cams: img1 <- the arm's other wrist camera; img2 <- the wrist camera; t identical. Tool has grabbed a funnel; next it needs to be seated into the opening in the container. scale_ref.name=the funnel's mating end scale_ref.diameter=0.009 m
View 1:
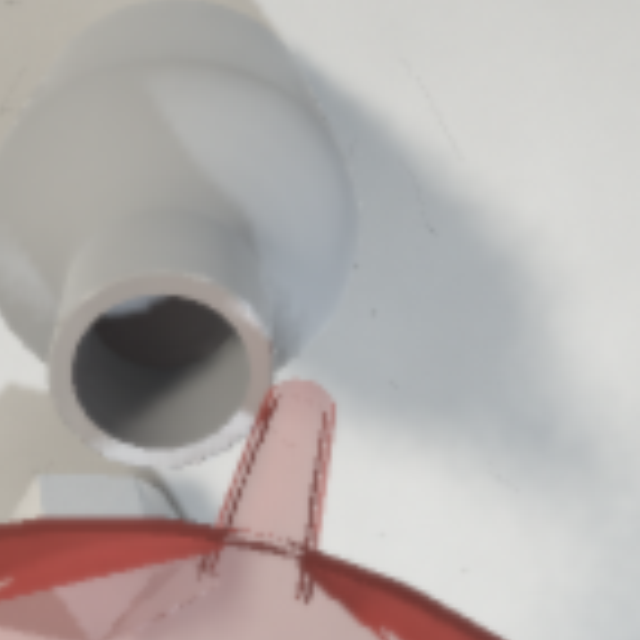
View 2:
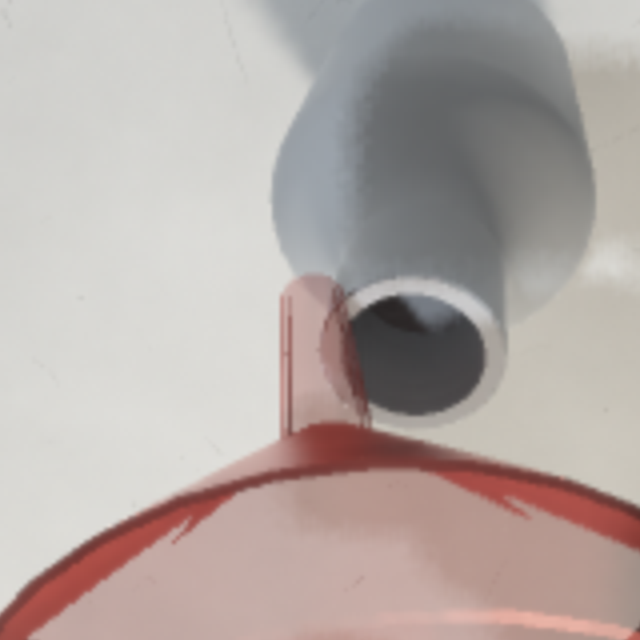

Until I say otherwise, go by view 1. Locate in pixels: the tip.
[298, 411]
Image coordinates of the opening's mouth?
[160, 374]
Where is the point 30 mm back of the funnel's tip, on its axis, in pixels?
[252, 593]
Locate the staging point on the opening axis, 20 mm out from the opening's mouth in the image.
[156, 476]
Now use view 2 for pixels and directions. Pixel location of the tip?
[312, 301]
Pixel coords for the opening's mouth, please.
[412, 356]
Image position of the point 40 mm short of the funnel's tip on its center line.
[338, 550]
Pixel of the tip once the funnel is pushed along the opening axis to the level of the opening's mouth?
[314, 295]
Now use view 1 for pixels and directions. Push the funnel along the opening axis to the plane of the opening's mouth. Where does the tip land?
[297, 405]
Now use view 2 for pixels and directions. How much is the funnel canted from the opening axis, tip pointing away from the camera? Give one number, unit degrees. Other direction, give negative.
0
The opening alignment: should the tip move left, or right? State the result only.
right
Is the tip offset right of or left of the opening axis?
left
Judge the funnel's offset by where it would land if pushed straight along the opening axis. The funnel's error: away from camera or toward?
Toward the camera.
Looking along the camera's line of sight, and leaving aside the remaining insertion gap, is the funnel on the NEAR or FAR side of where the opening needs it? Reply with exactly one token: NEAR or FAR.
NEAR
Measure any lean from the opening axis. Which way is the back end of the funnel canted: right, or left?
It's canted right.
